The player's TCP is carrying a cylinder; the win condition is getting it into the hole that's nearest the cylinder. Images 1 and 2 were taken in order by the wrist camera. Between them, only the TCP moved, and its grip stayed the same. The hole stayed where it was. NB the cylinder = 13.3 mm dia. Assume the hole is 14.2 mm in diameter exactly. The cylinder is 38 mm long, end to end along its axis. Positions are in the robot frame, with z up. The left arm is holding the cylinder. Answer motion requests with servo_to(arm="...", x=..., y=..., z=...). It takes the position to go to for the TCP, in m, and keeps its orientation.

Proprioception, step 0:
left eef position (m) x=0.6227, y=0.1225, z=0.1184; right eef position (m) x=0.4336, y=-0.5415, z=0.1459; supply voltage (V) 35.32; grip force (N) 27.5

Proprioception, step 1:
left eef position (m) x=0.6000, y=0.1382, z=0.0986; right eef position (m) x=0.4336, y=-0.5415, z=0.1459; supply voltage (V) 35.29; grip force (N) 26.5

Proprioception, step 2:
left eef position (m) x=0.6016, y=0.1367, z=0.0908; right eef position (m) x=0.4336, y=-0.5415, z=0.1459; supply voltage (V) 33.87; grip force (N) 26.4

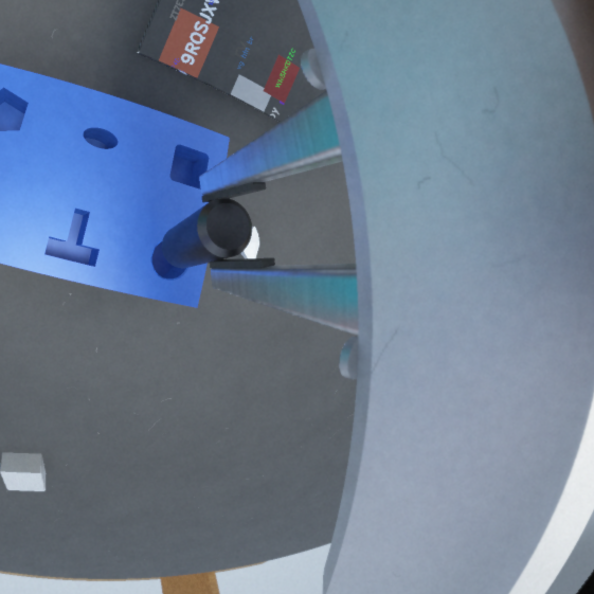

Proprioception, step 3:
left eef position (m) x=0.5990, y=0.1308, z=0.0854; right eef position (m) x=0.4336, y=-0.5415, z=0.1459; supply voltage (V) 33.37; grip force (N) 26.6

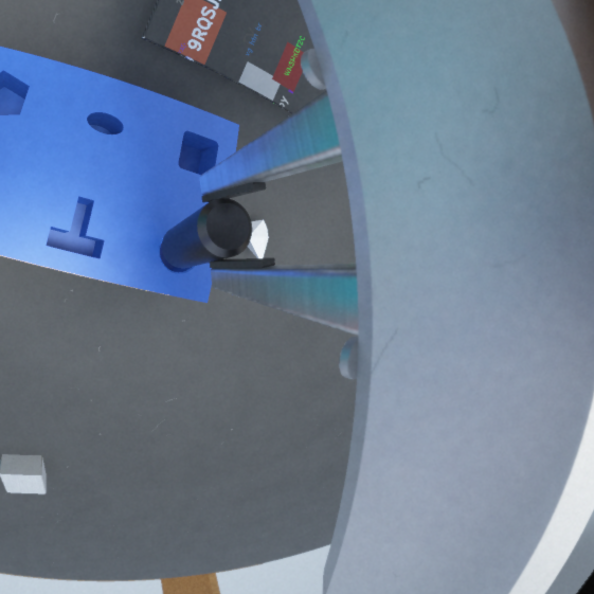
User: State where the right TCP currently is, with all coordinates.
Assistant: x=0.4336, y=-0.5415, z=0.1459
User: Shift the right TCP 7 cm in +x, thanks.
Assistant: servo_to(arm="right", x=0.5036, y=-0.5415, z=0.1459)
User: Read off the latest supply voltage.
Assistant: 33.37 V
